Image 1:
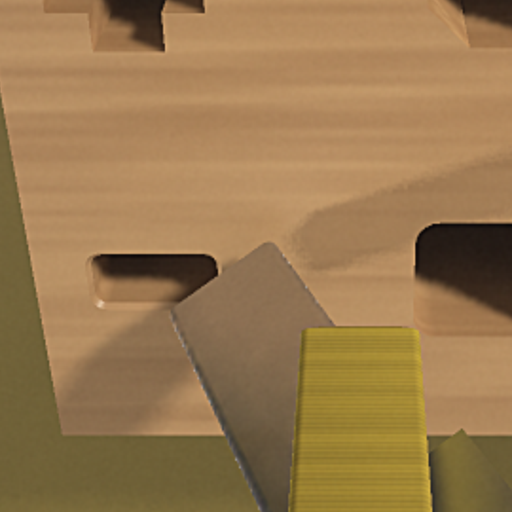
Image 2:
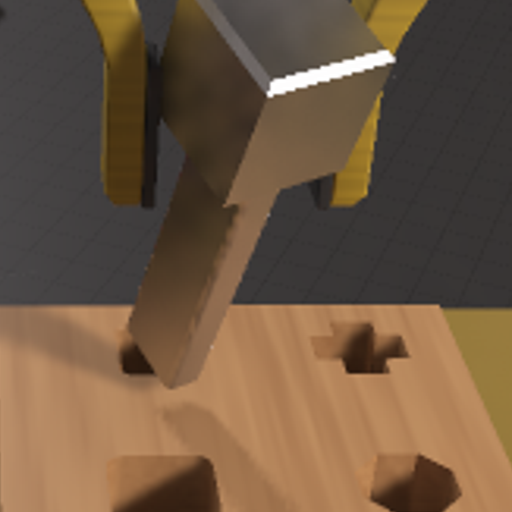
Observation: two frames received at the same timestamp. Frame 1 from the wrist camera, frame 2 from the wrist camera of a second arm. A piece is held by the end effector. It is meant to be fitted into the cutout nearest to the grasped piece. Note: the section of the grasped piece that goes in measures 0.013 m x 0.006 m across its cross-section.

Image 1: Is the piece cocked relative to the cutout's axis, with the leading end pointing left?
yes
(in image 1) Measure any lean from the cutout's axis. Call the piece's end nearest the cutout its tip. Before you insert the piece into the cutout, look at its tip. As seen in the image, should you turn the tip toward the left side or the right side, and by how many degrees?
The right side, 18 degrees
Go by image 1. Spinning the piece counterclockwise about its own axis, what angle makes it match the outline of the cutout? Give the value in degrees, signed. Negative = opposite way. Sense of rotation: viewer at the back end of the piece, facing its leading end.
-28
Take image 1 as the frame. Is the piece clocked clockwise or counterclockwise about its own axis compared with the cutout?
counterclockwise
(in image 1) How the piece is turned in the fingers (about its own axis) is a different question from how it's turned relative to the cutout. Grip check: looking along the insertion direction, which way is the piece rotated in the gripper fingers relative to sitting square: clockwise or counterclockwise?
Counterclockwise
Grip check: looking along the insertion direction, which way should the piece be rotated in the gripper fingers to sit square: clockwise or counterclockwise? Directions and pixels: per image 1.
Clockwise
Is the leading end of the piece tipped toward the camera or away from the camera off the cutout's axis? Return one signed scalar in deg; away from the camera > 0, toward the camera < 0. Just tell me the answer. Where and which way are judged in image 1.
+14
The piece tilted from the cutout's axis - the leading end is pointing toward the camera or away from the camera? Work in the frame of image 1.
away
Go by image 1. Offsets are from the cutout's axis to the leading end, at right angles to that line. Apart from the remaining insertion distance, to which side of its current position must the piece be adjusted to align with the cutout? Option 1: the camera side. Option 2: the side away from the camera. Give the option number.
2
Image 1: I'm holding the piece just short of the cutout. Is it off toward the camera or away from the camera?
It's off toward the camera.
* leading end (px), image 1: [233, 294]
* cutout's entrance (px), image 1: [155, 281]
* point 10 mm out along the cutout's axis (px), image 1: [139, 341]
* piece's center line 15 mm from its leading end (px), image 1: [276, 367]
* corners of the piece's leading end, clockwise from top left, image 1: [164, 312], [270, 236], [299, 277], [196, 351]
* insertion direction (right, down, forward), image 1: [0.00, -0.51, 0.86]
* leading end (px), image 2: [162, 352]
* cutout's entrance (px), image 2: [140, 348]
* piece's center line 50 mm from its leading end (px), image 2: [255, 111]
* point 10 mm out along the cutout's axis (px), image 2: [143, 292]
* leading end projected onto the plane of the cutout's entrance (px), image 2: [160, 381]
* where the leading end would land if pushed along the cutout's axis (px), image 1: [237, 265]
